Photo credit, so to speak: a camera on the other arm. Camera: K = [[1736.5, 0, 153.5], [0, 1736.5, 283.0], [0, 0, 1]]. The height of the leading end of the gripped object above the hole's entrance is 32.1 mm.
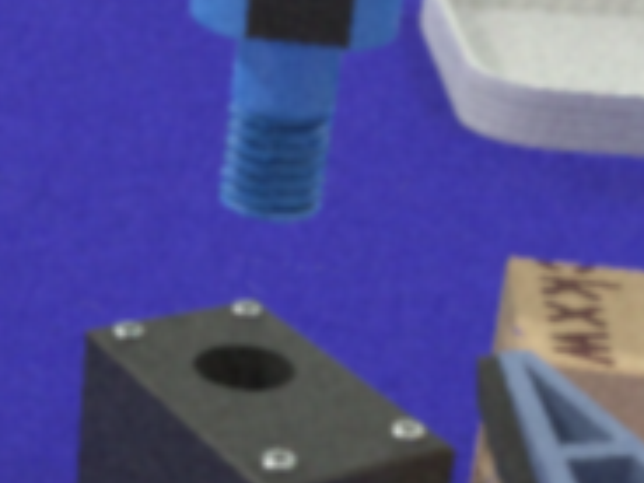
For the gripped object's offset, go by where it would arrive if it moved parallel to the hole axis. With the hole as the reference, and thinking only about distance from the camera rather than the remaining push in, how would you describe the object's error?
Closer to the camera than the target
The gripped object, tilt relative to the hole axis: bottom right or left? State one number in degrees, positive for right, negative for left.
-2
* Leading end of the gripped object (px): (269, 202)
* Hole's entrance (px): (244, 367)
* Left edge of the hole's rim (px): (193, 362)
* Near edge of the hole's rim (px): (241, 391)
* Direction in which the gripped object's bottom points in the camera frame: [-0.09, 0.90, 0.43]
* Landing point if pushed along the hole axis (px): (251, 387)
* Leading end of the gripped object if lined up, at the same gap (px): (262, 185)
